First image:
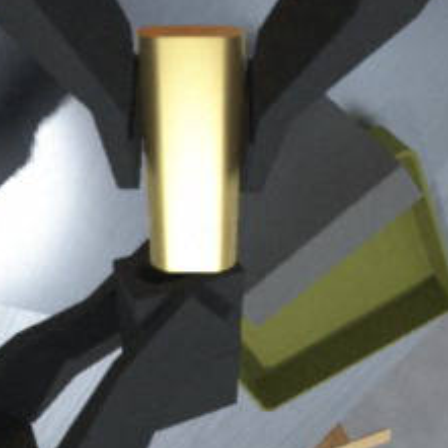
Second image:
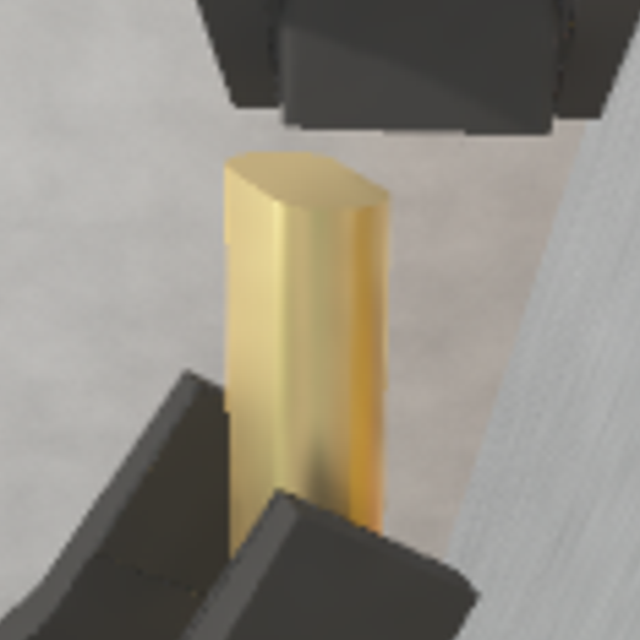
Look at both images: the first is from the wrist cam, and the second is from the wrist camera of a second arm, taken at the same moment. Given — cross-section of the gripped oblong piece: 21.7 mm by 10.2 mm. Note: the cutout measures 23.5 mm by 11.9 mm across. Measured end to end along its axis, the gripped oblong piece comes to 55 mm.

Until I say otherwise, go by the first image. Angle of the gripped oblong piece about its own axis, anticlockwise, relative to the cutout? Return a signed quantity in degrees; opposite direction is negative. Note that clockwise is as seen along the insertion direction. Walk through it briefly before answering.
Across its tip, its midline runs from (151,259) to (235,259)
Matched to the cutout, that would run from (154,269) to (230,249)
So it's rolled about 25° clockwise
Answer: -25
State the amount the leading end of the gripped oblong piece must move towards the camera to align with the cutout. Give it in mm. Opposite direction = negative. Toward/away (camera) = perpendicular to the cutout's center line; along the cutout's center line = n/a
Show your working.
The first image: tip at (193,259), cutout at (177,265)
The second image: tip at (305,178), cutout at (417,93)
Let g be the gap along the axis, d the offset away from the first image's camera, and s the offset to the right in the first image
s ≈ 4.2 mm
In the first image it looks 1.5 mm out along the axis: 0.82 g + 0.57 d - 0.01 s = 1.5
In the second image it looks -9.4 mm across the axis (right is positive): 0.92 d - 0.38 s = -9.4
Solving: g = 7.8 mm, d = -8.5 mm
Answer: -8.5
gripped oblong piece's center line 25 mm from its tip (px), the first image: (192,168)
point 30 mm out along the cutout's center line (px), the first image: (174,164)
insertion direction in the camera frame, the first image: [0.00, 0.80, 0.59]
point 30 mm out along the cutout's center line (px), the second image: (408,421)
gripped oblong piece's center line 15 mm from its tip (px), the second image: (304,341)
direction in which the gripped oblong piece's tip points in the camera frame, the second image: [0.04, -0.93, -0.35]
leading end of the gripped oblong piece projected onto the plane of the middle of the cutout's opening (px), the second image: (305,88)
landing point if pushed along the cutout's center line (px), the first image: (193,283)
